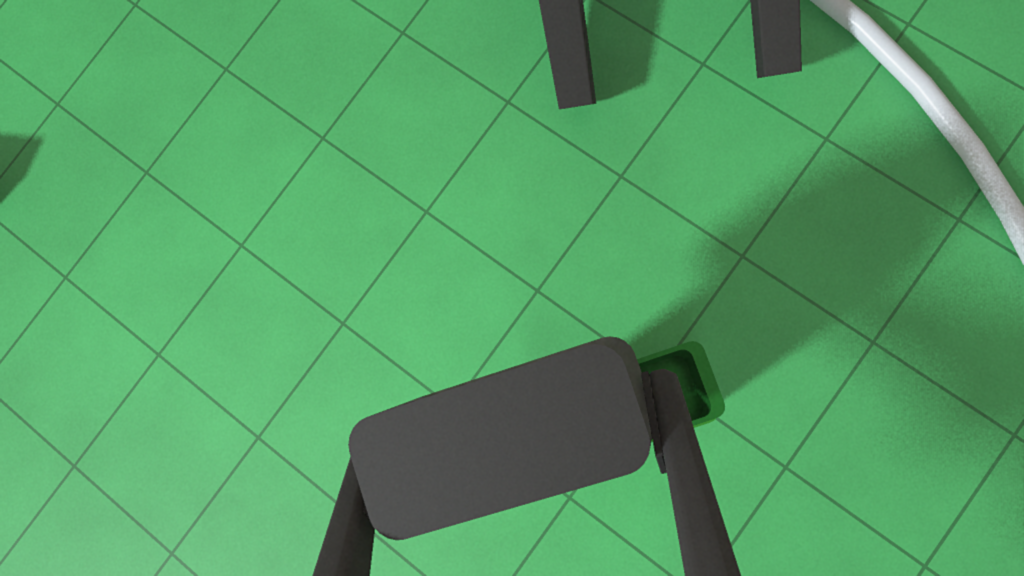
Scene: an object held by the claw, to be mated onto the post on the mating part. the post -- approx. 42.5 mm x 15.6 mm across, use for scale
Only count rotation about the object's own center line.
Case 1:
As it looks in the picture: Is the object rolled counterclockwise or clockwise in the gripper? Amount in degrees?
5 degrees counterclockwise
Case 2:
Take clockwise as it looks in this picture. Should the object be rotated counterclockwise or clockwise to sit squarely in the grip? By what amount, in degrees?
5 degrees clockwise
